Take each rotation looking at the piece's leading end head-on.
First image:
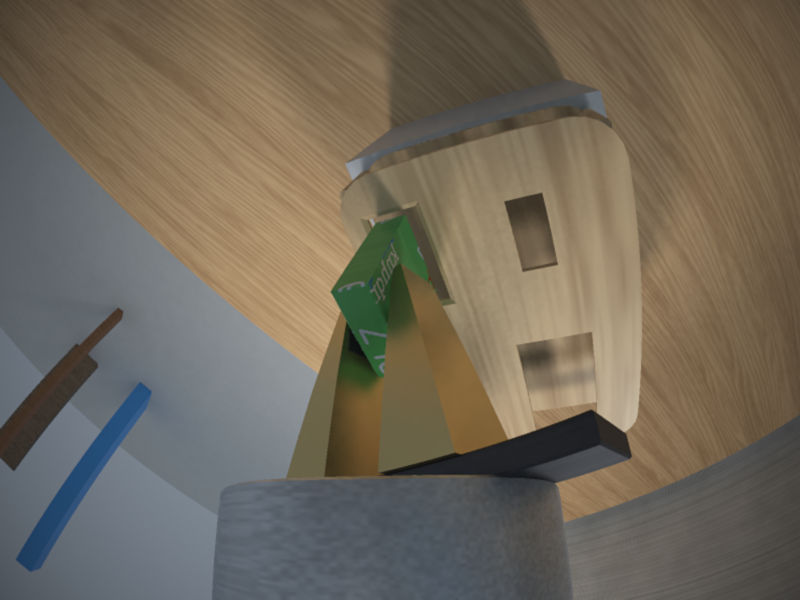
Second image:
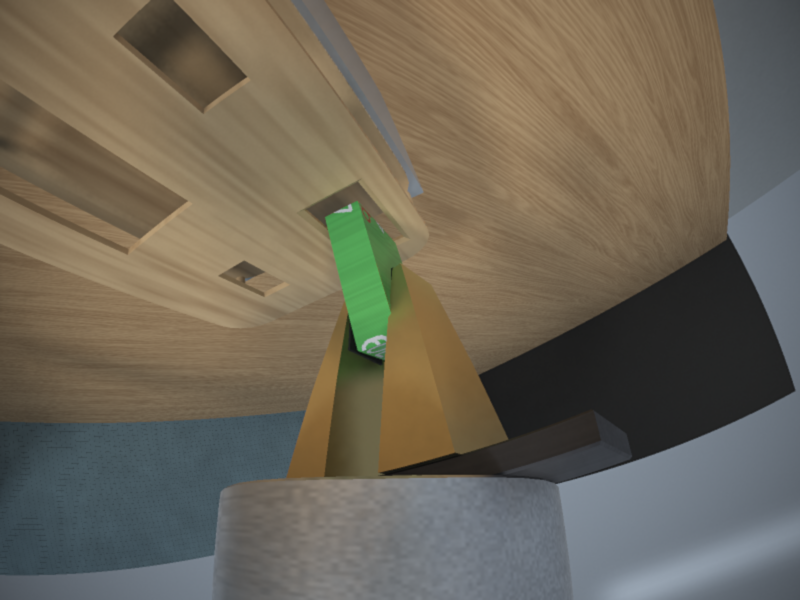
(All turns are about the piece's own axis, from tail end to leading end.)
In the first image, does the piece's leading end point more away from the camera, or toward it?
away
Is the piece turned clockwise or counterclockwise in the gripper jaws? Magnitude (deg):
counterclockwise, 20°
